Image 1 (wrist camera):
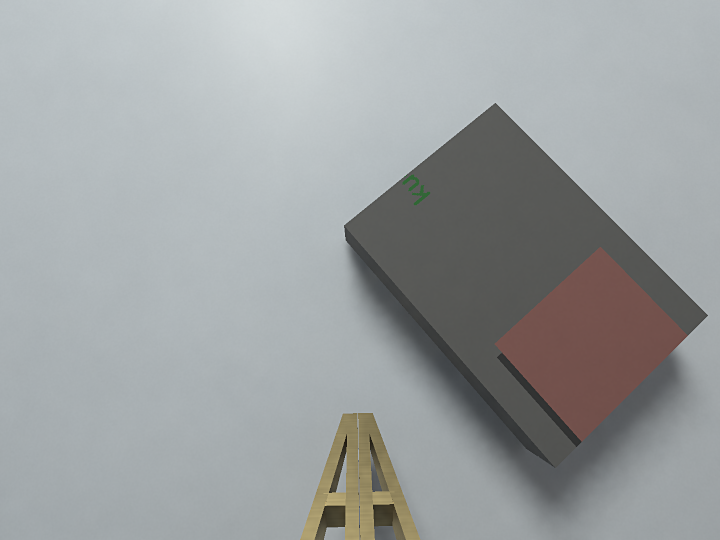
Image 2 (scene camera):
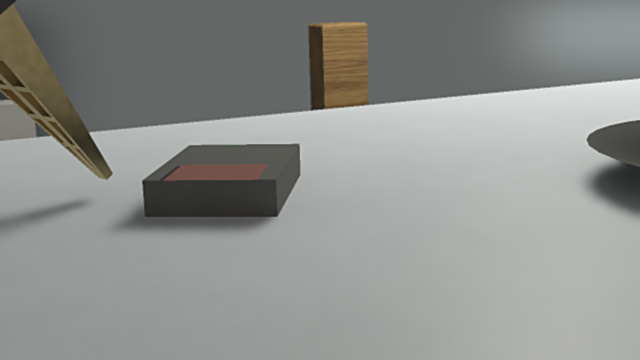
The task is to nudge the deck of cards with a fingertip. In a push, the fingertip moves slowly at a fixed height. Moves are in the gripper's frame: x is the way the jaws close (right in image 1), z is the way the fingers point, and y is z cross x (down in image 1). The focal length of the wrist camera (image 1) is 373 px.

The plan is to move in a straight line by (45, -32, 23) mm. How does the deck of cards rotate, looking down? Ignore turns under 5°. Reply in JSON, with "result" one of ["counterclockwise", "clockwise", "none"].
{"result": "none"}
